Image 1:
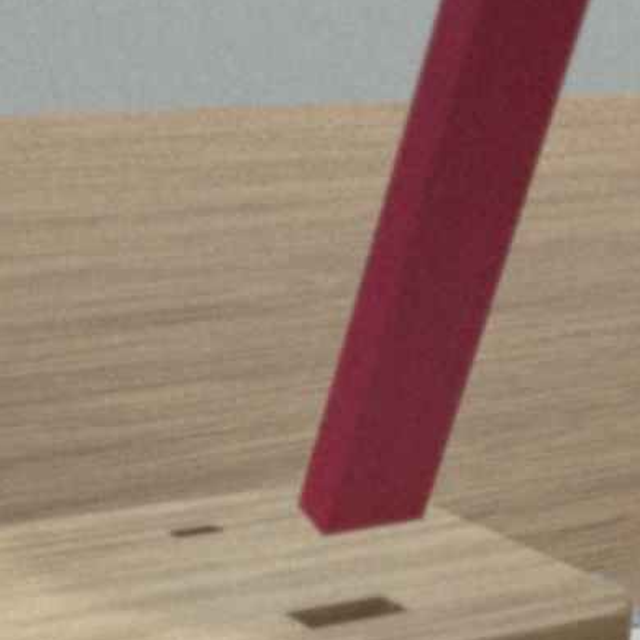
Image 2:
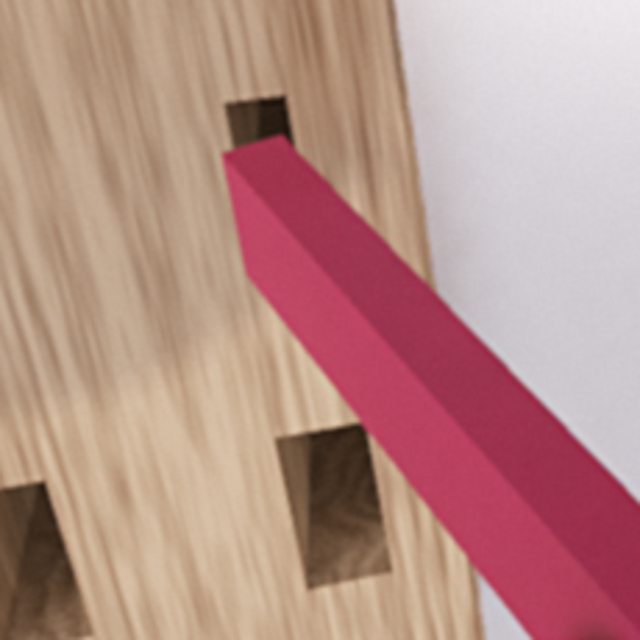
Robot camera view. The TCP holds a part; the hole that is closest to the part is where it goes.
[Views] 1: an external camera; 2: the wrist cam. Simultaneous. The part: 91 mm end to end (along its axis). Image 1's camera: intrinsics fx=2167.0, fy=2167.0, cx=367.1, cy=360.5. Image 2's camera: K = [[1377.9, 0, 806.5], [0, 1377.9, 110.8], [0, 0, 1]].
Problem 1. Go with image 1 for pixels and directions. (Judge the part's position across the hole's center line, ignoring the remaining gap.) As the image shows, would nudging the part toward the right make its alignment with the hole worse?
Yes
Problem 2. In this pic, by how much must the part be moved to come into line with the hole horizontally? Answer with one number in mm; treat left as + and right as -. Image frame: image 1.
+0.6 mm
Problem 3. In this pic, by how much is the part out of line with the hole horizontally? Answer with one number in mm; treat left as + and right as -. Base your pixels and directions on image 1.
-0.6 mm
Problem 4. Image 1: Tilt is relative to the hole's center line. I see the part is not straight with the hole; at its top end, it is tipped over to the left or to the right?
It is tipped to the right.
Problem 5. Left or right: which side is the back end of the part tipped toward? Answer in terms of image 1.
Right
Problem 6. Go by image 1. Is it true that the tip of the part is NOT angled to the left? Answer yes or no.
no
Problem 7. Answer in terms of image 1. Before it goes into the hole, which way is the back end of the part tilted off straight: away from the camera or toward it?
The back end is tilted 19° toward the camera.
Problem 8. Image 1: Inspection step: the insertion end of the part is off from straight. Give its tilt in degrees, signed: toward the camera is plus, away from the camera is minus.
-19°
